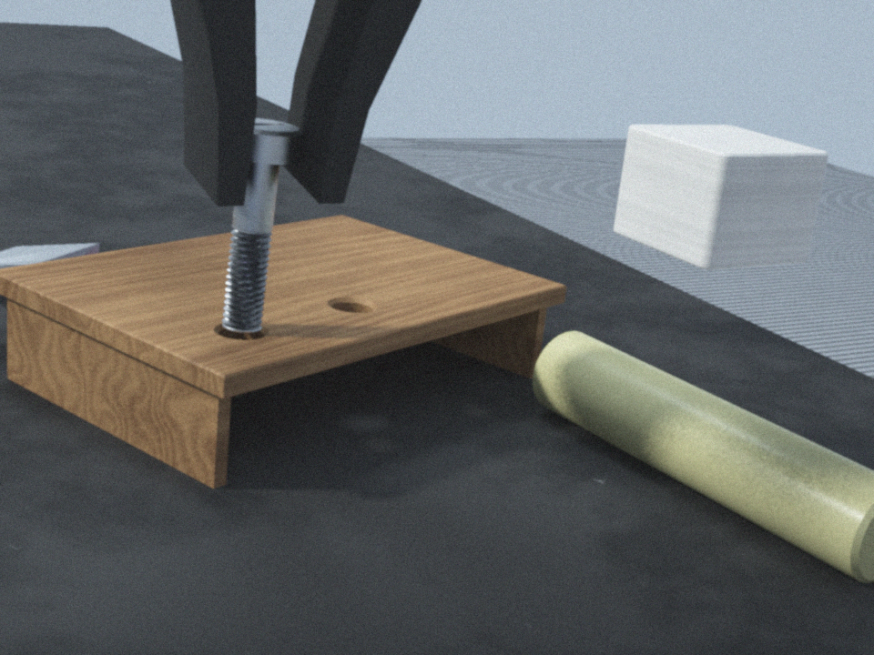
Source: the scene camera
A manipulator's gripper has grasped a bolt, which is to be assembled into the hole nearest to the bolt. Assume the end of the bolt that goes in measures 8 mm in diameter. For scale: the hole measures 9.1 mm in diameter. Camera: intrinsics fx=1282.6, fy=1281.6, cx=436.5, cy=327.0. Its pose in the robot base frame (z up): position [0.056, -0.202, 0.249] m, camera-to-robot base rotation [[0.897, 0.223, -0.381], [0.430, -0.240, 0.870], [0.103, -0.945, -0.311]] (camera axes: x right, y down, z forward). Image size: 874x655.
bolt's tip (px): (241, 327)
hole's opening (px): (241, 330)
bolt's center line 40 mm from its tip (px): (263, 127)
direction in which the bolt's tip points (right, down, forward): [-0.15, 0.95, 0.29]
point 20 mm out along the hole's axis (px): (247, 232)
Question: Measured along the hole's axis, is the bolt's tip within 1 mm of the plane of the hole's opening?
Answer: yes
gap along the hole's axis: 0 mm
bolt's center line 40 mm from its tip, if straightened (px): (253, 126)
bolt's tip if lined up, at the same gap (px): (241, 329)
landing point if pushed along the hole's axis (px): (241, 329)
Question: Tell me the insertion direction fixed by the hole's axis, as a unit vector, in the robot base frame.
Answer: [0.00, 0.00, -1.00]
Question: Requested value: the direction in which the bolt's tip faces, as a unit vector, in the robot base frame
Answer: [-0.03, -0.04, -1.00]
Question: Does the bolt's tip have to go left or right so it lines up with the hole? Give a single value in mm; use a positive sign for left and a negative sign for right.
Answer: 0
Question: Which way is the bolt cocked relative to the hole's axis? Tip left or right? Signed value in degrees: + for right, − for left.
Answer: -3
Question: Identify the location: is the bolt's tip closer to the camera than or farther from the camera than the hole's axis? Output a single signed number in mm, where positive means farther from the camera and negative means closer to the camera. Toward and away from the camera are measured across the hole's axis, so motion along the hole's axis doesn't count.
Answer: +1
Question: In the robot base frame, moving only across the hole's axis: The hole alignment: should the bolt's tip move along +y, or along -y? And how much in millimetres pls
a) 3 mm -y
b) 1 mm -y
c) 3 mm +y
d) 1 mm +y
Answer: b
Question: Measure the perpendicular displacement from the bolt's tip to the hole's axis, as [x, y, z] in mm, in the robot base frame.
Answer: [0.6, -0.8, 0.0]
